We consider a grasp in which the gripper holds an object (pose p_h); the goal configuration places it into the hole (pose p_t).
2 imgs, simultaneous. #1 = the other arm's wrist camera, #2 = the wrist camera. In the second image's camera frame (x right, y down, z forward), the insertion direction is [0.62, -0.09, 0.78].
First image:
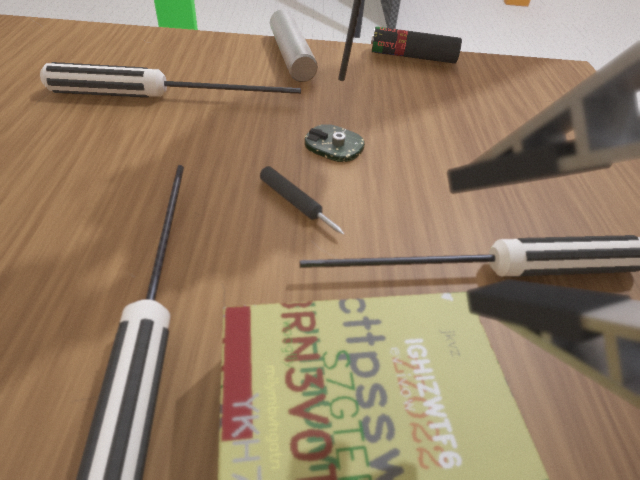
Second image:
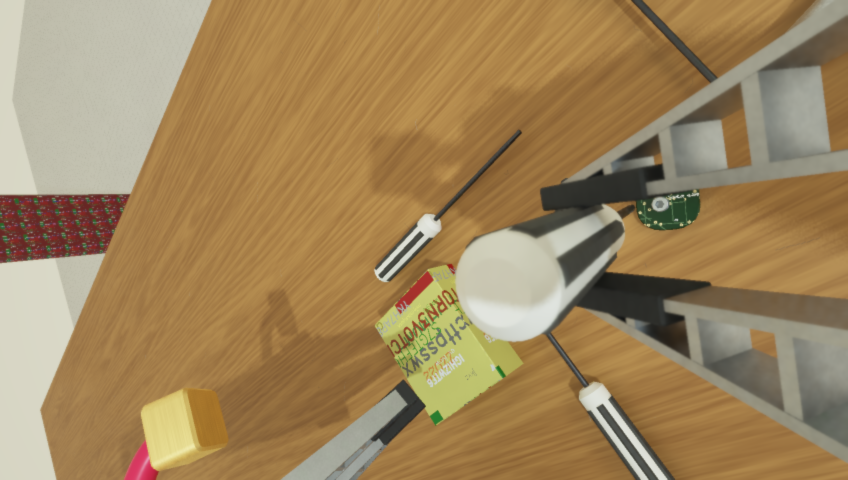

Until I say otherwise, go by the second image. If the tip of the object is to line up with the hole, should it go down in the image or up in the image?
Up
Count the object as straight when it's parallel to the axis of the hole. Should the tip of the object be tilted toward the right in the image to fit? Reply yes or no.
yes
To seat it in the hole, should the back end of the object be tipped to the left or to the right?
left
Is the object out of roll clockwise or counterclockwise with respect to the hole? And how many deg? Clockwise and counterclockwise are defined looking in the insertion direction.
Hard to tell from this view: somewhere between 17° clockwise and 18° counterclockwise. A closer look or another angle would help.
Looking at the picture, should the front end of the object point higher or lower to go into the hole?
lower
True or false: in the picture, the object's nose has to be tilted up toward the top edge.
False
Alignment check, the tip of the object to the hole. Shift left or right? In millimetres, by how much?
Right, 5.0 mm
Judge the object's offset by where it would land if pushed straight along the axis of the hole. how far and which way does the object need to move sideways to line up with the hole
5.0 mm right
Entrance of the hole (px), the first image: (339, 135)
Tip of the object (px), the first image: (341, 80)
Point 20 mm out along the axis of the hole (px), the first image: (342, 101)
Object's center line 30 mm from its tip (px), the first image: (354, 14)
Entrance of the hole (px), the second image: (659, 204)
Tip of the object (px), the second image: (631, 207)
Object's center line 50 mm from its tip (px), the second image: (613, 219)
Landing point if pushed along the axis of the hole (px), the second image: (648, 205)
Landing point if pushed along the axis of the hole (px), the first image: (335, 139)
